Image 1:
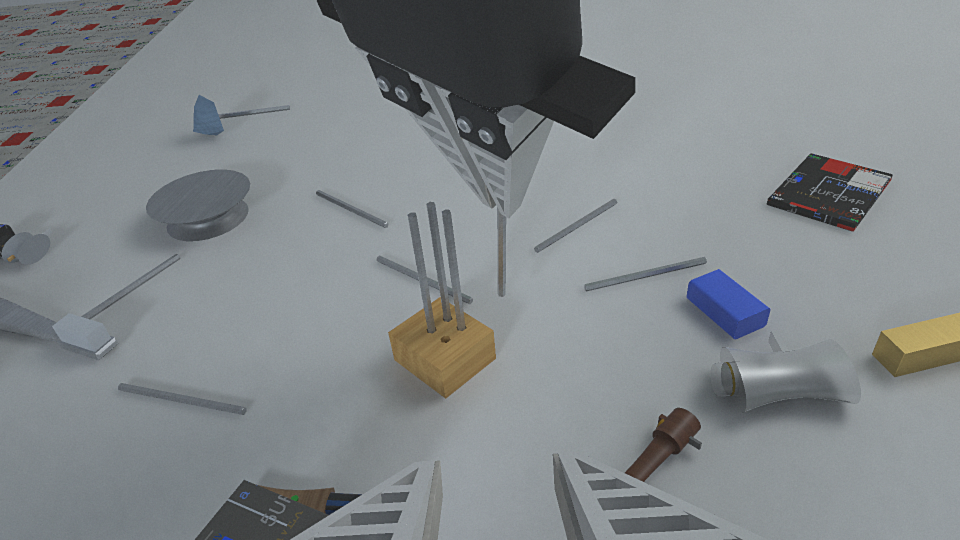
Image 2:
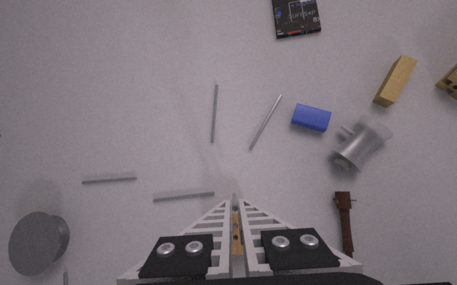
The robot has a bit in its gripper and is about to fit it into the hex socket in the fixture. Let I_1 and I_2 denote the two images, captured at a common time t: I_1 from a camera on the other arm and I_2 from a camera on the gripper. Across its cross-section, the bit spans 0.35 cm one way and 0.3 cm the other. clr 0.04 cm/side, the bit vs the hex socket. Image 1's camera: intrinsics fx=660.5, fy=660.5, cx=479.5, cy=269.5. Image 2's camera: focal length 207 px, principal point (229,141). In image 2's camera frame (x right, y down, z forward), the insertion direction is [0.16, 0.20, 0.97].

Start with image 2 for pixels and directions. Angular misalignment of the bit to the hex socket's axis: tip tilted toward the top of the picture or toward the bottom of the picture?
Up
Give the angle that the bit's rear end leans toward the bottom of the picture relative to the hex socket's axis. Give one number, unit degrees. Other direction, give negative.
+4
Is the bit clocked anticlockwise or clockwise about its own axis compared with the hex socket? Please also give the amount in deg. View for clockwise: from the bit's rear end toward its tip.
Unclear from this view: somewhere between 11 degrees clockwise and 22 degrees anticlockwise. I'd look again from closer, or from another side.
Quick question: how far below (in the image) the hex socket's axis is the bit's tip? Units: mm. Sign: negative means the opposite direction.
-33
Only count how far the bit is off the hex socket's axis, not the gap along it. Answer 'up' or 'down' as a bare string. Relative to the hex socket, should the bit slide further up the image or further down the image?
down
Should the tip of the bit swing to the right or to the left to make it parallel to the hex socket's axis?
Right
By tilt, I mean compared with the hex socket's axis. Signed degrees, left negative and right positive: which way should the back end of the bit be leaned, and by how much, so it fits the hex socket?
-8°
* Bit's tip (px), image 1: (501,294)
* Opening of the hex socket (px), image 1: (445,339)
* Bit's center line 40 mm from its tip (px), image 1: (501,224)
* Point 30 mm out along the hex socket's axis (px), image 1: (436,280)
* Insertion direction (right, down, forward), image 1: [0.08, 0.78, 0.62]
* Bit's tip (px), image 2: (234,194)
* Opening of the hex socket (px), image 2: (235,237)
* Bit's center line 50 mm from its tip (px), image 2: (234,205)
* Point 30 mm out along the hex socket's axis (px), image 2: (229,249)
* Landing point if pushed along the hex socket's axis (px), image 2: (234,194)
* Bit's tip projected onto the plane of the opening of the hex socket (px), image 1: (501,295)
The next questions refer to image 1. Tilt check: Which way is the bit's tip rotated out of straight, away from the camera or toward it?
The tip is rotated 9° away from the camera.
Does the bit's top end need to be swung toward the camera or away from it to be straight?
The top end needs to be swung away from the camera.
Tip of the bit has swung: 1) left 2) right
1
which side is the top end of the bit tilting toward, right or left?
right
